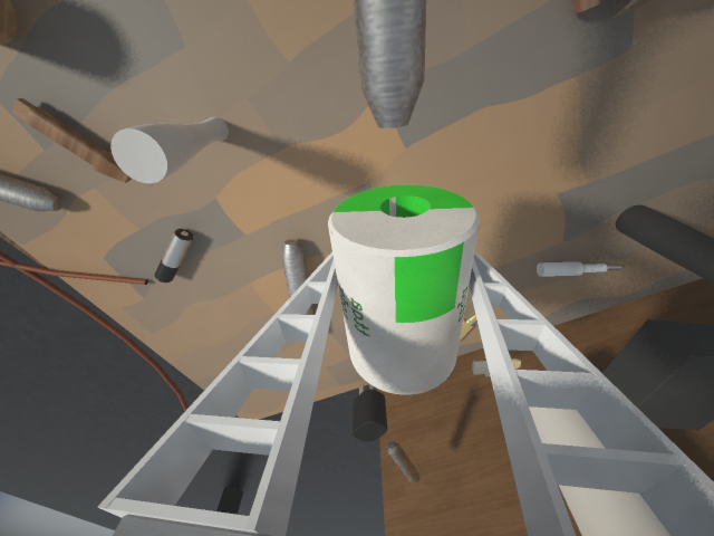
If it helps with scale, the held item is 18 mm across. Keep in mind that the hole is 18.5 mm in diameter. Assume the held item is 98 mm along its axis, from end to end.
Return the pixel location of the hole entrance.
[404, 205]
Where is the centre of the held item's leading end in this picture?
[393, 125]
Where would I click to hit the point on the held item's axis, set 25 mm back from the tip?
[390, 19]
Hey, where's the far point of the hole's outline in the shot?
[404, 195]
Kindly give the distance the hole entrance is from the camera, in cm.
11.4 cm
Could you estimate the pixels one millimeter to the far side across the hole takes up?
1.2
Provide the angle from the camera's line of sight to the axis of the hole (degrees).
64.6 degrees
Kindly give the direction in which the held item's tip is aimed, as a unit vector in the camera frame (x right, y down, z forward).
[0.10, 0.82, 0.56]
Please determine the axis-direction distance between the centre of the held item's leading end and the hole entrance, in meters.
0.029 m
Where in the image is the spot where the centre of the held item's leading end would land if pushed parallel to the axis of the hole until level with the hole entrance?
[394, 212]
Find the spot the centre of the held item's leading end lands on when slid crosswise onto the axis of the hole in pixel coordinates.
[404, 120]
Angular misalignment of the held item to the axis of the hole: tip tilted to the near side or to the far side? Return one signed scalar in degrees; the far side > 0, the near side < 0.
-1.0
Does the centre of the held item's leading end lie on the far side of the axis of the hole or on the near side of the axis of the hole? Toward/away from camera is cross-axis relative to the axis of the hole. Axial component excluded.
Near side
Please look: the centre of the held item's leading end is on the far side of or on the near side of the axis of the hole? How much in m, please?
Near side, 0.005 m
